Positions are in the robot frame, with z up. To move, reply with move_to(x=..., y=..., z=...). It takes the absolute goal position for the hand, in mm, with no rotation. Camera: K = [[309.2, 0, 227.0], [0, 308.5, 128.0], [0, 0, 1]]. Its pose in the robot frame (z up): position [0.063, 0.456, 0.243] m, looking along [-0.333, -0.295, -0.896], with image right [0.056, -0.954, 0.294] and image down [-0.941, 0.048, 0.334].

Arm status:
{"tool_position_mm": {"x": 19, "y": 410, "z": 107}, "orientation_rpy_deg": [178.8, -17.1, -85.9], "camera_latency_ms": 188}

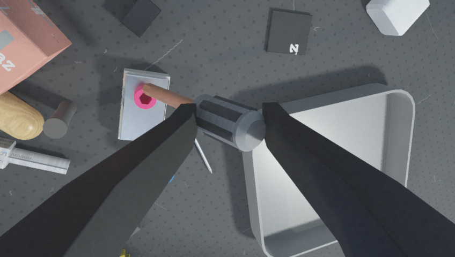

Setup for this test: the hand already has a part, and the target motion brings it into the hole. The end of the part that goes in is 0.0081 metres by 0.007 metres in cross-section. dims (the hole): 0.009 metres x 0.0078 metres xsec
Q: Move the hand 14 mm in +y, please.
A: move_to(x=19, y=424, z=107)
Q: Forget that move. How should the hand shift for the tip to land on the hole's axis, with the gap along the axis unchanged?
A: move_to(x=10, y=411, z=107)
